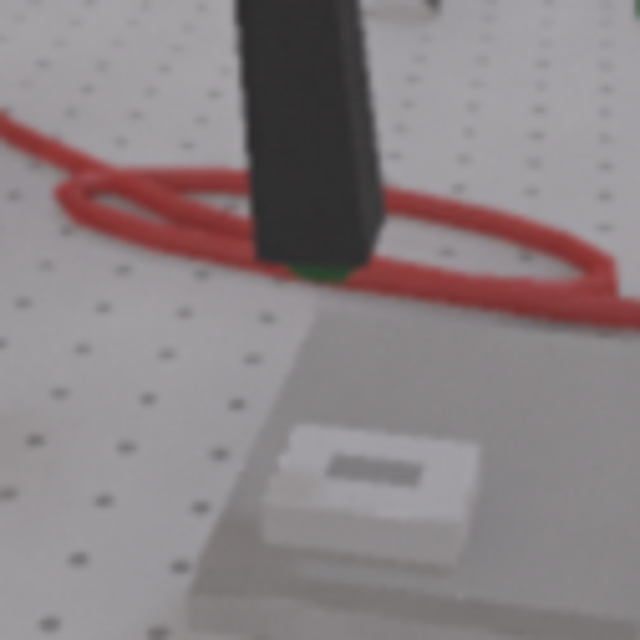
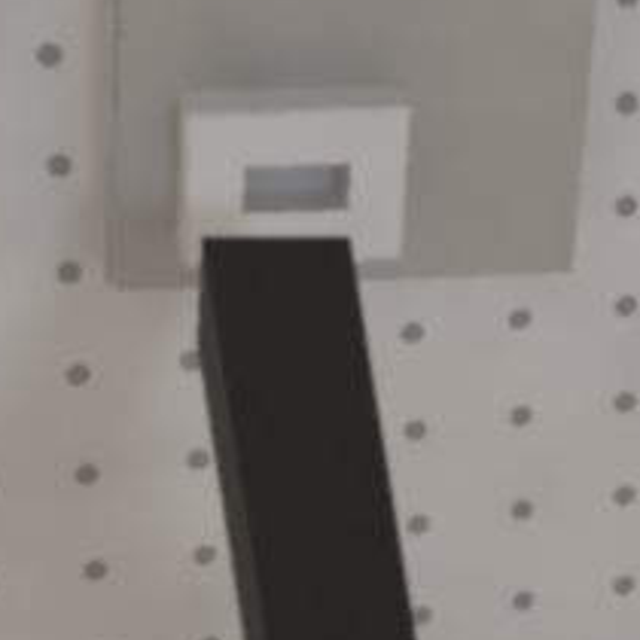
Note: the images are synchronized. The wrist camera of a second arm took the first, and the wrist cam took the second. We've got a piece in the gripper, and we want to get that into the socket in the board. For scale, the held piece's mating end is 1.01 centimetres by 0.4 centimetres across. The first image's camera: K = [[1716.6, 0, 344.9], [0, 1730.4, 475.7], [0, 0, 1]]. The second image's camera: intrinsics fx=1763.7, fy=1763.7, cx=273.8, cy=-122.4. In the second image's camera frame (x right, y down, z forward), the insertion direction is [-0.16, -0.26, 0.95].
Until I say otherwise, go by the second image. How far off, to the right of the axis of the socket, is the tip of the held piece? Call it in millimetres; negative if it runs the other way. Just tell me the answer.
-5.0

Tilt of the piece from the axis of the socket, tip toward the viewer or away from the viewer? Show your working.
If it were straight, the piece would be seen about 29° from end-on
It's seen about 34° from end-on
Its back end leans 34 - 29 = 5° away from the viewer, so its tip points toward the viewer
Answer: Toward

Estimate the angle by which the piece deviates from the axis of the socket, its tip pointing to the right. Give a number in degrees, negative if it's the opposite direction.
5

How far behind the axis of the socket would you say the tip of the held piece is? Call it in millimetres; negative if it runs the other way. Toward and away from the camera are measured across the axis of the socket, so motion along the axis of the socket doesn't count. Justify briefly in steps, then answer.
The second image: tip at (267, 256), socket at (296, 188)
The first image: tip at (325, 278), socket at (374, 470)
Let g be the gap along the axis, d the offset away from the second image's camera, and s the offset to the right in the second image
s ≈ -5.0 mm
In the second image it looks 4.8 mm out along the axis: 0.45 g + 0.89 d + 0.03 s = 4.8
In the first image it looks 22.3 mm out along the axis: 0.84 g - 0.54 d + 0.09 s = 22.3
Solving: g = 23.1 mm, d = -6.1 mm
Answer: -6.1
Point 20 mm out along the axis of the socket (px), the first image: (376, 324)
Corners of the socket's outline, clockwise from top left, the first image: (333, 453), (425, 463), (417, 488), (323, 476)
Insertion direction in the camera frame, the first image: [0.00, 0.83, 0.55]
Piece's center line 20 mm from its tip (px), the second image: (289, 395)
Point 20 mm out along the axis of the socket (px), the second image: (331, 278)
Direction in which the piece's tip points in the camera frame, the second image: [-0.10, -0.37, 0.92]
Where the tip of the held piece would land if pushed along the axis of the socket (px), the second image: (233, 154)
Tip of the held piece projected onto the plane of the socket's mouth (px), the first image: (327, 445)

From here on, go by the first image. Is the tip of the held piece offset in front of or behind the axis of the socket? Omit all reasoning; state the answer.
Behind

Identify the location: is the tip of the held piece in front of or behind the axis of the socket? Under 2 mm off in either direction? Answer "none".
Behind
